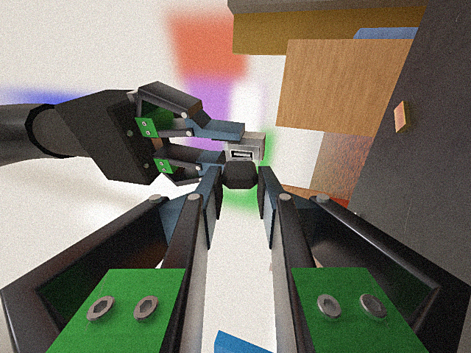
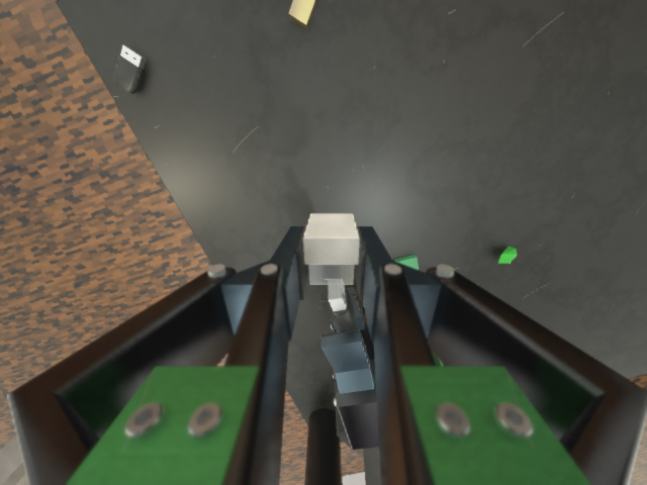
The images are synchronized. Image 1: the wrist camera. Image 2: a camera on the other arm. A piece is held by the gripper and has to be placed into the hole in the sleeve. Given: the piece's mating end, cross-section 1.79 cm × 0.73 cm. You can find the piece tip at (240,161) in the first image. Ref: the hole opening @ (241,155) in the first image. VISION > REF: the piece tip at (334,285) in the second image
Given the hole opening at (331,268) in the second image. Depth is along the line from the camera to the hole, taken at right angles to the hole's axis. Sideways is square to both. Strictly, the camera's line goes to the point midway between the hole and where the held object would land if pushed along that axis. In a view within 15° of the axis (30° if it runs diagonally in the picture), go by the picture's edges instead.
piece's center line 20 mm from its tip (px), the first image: (239,171)
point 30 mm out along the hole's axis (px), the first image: (231,177)
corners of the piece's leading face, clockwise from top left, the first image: (228,157), (251,157), (251,166), (228,166)
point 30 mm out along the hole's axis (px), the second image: (331,314)
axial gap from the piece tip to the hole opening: 11.5 mm
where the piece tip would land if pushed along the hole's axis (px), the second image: (334,266)
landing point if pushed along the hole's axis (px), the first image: (243,154)

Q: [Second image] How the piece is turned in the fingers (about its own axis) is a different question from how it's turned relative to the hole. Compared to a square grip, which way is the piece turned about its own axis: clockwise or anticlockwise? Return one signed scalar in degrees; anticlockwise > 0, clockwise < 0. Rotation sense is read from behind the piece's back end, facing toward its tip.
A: 0

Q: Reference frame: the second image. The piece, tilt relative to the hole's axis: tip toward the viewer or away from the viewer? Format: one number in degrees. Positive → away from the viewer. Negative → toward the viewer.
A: -15

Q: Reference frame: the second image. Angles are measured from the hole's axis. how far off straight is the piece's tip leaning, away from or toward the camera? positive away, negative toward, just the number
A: -15°

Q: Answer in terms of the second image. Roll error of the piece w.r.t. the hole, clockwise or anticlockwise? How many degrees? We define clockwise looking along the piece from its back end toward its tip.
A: 0°

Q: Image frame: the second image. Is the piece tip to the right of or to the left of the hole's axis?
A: right

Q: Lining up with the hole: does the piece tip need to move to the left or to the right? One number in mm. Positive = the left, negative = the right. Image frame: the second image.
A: +1.4

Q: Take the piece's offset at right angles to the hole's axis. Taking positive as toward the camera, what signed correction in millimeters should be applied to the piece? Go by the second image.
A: +1.6 mm

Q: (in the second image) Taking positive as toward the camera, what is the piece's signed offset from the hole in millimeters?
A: -1.6 mm

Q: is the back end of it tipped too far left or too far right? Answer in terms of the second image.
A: right

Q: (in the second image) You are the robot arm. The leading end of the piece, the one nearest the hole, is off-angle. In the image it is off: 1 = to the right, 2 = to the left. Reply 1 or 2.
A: 2

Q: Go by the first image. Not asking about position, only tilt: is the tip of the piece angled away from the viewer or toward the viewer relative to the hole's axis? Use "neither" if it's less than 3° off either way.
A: away

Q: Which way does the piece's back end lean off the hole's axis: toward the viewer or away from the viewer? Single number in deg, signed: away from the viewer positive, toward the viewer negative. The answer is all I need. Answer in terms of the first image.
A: -20
